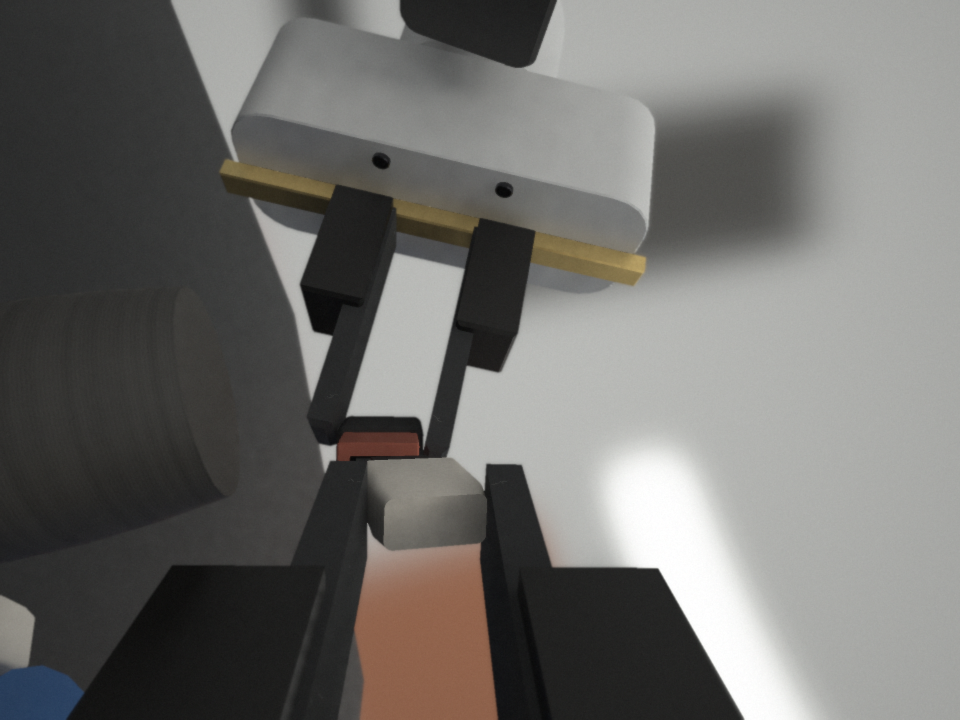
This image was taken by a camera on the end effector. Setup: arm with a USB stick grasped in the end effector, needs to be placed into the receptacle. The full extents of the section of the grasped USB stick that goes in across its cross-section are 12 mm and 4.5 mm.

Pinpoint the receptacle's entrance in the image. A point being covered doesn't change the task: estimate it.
(377, 466)

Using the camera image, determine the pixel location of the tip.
(398, 466)

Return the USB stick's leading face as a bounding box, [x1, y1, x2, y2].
[369, 454, 427, 477]

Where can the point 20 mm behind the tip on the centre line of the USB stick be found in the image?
(417, 493)

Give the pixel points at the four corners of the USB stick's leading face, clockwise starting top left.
(370, 456), (427, 454), (426, 475), (369, 477)

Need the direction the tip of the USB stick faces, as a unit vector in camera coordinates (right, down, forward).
[-0.30, -0.07, 0.95]

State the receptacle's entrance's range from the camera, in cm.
13.4 cm

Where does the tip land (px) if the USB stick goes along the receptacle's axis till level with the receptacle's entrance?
(399, 459)

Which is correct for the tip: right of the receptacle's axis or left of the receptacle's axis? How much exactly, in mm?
4.6 mm right

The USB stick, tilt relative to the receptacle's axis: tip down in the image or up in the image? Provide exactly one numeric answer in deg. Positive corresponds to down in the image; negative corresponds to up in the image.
-1

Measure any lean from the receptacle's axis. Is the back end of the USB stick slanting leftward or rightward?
It slants rightward.

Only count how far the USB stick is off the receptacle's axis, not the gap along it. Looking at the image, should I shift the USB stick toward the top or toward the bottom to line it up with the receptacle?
Shift it toward the bottom of the image.

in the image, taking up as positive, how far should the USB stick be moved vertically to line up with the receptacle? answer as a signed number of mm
-1.5 mm
